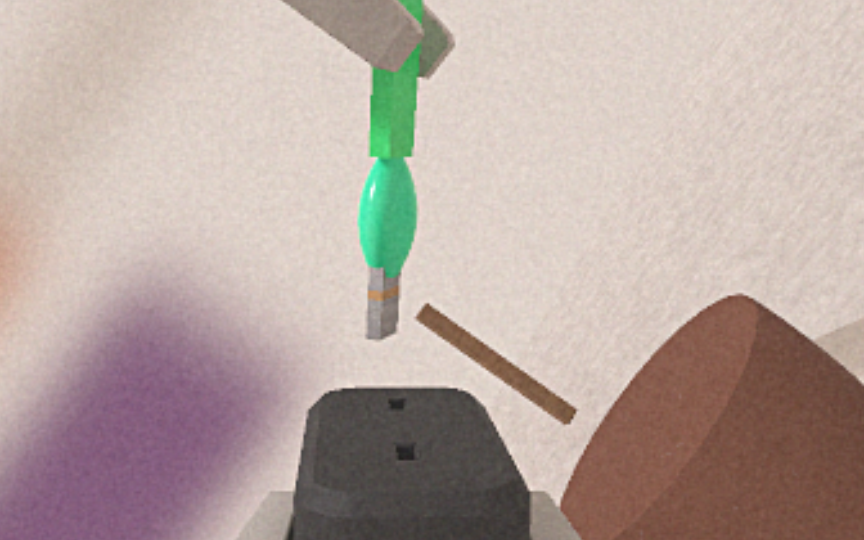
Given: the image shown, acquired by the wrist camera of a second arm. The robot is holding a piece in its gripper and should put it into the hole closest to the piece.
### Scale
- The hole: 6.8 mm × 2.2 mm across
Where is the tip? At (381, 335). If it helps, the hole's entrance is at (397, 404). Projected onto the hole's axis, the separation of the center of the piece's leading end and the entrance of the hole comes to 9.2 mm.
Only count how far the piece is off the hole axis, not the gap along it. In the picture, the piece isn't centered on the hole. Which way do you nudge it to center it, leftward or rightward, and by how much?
Rightward, 2.1 mm
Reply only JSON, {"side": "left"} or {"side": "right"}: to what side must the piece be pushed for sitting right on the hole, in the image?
{"side": "right"}
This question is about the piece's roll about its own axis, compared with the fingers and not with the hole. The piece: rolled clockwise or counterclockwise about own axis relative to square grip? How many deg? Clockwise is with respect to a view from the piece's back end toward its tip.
0°
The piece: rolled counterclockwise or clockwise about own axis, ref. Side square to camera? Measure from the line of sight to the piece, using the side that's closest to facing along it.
Clockwise
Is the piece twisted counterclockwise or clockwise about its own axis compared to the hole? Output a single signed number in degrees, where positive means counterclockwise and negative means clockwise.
-22
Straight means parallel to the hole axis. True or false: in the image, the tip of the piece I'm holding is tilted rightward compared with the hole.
False
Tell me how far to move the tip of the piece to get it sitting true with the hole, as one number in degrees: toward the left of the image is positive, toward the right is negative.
-3°
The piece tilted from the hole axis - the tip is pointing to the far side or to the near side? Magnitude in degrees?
Far side, 3°
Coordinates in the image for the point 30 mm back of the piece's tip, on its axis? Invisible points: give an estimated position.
(394, 102)
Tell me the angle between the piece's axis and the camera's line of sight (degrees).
78°
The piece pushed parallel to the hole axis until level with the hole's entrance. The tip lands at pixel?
(381, 404)
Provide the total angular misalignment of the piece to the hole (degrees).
4°
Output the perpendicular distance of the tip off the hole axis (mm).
2.1 mm
